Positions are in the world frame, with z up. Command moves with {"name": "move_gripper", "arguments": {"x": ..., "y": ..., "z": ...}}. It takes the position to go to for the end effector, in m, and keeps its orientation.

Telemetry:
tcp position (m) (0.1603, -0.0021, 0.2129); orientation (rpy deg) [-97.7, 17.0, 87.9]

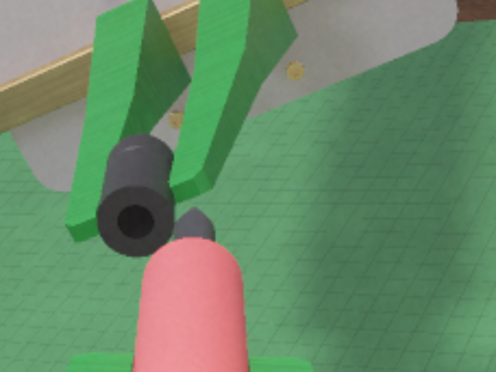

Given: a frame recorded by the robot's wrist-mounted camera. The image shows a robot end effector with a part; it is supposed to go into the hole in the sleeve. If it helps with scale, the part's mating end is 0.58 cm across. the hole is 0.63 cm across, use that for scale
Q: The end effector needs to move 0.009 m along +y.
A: {"name": "move_gripper", "arguments": {"x": 0.1603, "y": 0.0069, "z": 0.2129}}
